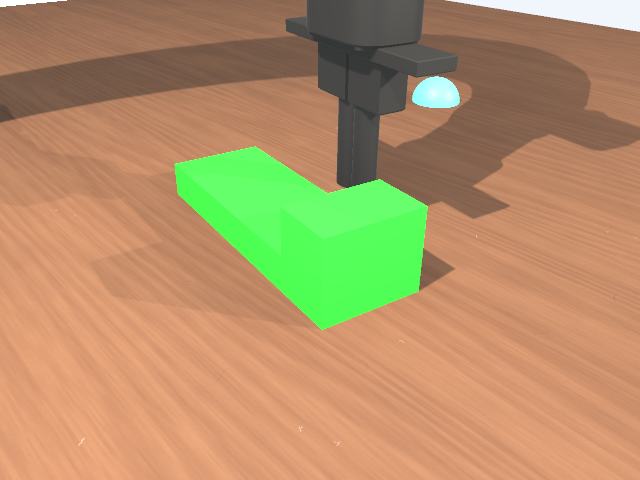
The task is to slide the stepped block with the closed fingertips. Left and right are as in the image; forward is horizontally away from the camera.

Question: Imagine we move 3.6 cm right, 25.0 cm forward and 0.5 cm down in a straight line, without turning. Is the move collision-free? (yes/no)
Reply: yes
